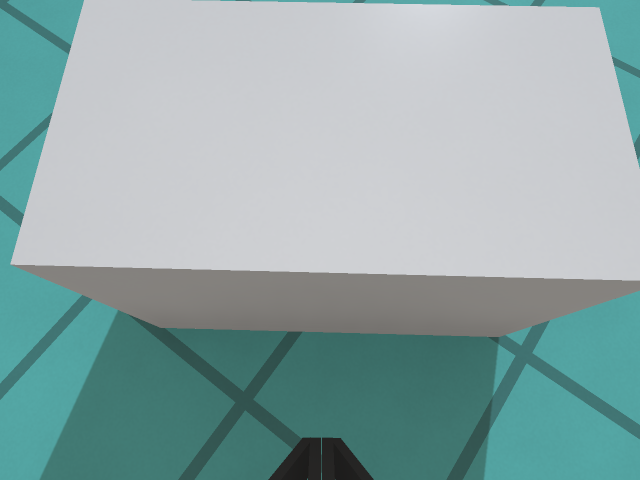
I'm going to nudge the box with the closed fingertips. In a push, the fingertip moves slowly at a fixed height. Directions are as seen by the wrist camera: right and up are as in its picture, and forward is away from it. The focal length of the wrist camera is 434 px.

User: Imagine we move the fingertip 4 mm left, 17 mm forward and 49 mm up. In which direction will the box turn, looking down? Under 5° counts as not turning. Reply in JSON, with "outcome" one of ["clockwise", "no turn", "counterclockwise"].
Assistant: {"outcome": "clockwise"}

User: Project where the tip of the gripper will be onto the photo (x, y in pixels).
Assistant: [306, 222]

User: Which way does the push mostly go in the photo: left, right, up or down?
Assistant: up

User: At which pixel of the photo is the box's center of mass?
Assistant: [333, 201]

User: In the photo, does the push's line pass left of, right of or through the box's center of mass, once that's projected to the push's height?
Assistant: Left of it
